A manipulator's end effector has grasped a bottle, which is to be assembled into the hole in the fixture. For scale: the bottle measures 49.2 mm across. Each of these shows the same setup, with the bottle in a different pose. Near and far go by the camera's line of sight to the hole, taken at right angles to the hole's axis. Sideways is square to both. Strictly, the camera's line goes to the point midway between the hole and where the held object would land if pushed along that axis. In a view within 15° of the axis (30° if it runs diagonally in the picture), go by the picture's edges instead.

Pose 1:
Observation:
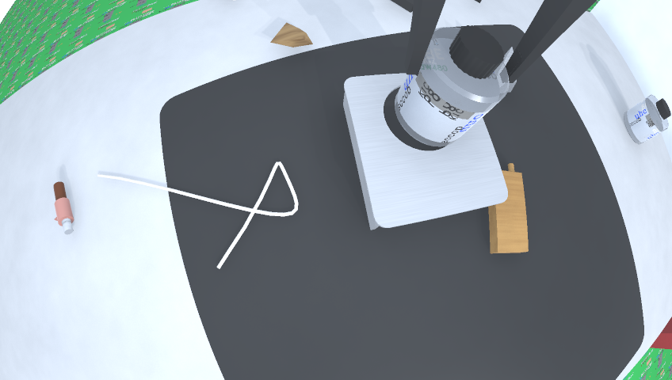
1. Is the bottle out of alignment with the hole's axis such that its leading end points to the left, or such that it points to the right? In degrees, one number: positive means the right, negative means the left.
-3.0
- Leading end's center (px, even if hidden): (429, 113)

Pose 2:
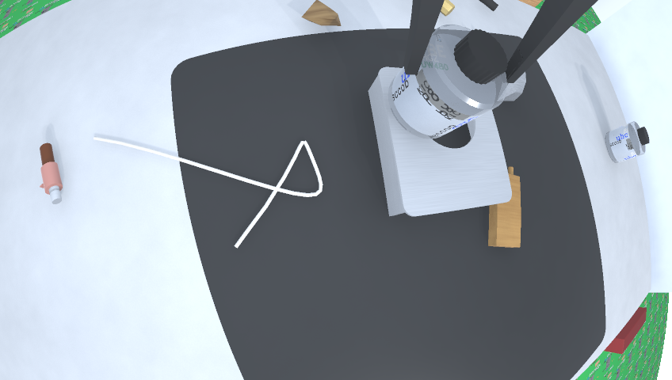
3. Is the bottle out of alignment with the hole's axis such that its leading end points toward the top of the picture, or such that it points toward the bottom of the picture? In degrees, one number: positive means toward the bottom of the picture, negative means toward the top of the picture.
-3.5
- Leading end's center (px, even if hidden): (421, 103)
